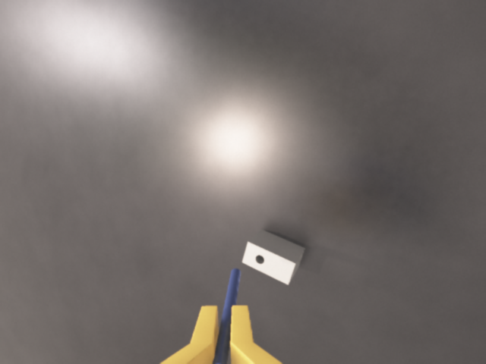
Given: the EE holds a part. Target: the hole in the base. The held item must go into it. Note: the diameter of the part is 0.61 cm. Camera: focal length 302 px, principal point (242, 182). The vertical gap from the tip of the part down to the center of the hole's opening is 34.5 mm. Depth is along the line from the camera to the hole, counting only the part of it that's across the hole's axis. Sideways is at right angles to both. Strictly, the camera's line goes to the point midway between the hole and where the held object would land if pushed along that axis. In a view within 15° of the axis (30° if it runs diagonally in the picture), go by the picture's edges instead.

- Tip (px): (236, 272)
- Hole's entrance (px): (259, 259)
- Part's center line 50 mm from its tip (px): (224, 334)
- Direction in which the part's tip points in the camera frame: [0.08, -0.29, 0.95]
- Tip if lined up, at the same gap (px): (239, 282)
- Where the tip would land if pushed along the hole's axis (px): (257, 251)
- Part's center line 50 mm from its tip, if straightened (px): (189, 320)
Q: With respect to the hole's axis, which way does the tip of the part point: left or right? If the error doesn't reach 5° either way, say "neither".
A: Left
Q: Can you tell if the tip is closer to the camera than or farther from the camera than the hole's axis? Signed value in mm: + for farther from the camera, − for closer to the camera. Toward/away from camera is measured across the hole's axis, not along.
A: -3.5
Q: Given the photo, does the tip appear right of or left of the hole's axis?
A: Left
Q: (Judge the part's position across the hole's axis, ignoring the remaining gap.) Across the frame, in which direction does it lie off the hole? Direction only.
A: left
